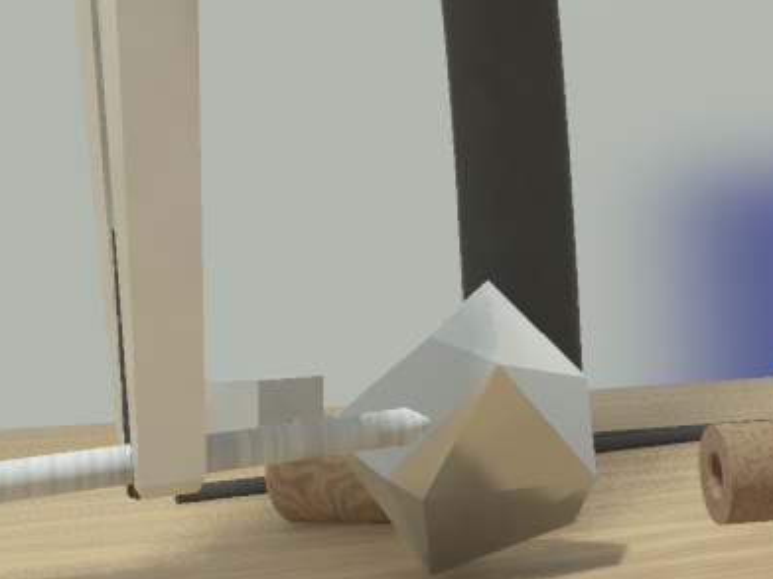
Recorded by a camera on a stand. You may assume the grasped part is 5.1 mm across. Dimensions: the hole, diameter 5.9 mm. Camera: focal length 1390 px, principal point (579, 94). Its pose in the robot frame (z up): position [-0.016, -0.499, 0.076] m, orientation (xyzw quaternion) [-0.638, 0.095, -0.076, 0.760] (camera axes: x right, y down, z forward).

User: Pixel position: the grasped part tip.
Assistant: (427, 423)
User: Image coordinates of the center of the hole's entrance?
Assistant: (715, 474)
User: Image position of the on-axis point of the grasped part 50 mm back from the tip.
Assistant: (53, 474)
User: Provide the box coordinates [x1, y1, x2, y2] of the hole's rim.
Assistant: [708, 454, 721, 494]
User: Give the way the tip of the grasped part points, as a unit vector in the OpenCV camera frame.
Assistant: [0.90, -0.03, 0.42]
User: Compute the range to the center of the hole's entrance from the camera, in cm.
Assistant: 21.6 cm
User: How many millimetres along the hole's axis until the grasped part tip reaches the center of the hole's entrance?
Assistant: 42.7 mm
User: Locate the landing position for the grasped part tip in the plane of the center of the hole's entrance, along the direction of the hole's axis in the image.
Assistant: (712, 405)
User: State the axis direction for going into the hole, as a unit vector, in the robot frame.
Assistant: [1.00, 0.00, 0.00]
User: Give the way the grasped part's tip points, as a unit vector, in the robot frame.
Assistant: [0.98, 0.19, 0.06]
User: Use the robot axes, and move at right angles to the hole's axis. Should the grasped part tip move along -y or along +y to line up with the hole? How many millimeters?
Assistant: +y, 0.7 mm
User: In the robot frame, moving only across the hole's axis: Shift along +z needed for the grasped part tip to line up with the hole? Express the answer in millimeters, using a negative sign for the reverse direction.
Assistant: -10.1
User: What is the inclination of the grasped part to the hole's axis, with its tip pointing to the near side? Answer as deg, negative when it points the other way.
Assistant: -10
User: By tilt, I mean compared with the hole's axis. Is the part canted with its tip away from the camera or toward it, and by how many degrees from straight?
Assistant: Tip away from the camera, 10°
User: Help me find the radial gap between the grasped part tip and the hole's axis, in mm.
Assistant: 10.1 mm
